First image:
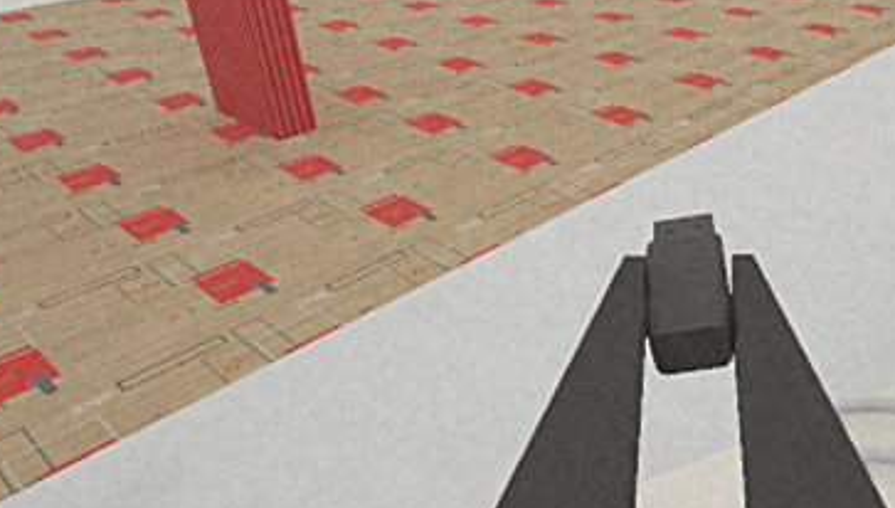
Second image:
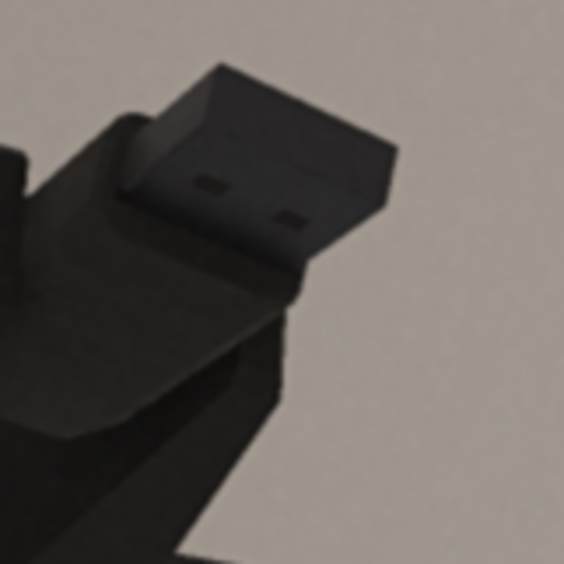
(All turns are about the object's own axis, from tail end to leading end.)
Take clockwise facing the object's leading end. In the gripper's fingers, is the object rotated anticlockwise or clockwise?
Clockwise
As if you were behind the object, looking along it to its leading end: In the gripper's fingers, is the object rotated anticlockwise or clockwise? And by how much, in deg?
8° anticlockwise
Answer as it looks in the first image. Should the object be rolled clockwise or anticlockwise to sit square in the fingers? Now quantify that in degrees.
8° clockwise
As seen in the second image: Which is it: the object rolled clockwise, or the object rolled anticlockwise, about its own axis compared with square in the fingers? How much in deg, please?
8° clockwise
